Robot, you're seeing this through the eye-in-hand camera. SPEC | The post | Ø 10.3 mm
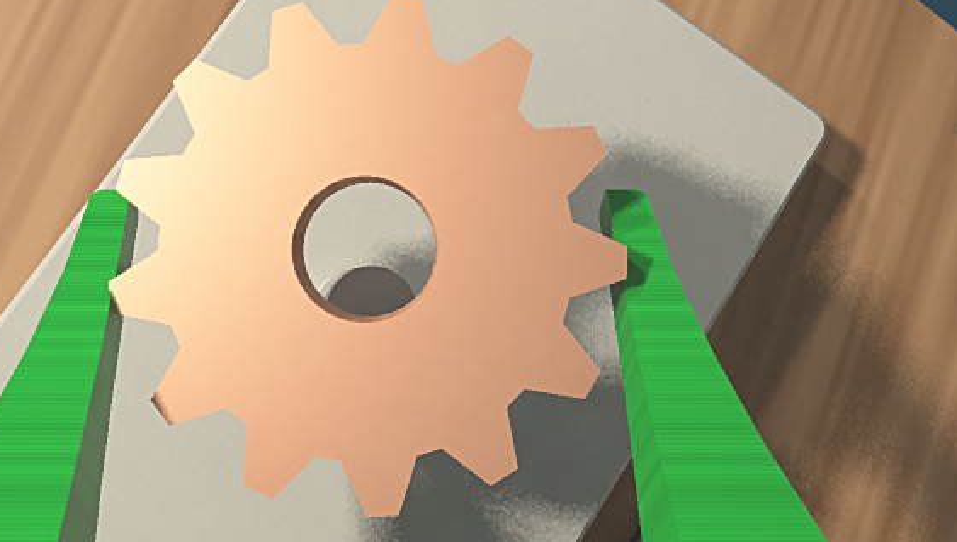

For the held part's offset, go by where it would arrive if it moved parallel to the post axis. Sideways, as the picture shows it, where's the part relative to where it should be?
Too far left
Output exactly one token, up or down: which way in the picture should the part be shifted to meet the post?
down
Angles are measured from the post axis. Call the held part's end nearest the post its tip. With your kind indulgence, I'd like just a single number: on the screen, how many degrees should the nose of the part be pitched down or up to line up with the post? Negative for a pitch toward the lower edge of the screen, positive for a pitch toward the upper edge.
-2.2°
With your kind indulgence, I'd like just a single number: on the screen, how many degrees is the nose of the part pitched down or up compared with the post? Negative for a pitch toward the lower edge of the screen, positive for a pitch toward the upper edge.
+2.2°
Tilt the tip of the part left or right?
Left
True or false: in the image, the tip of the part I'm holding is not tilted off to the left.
True
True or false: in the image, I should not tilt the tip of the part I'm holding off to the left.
False
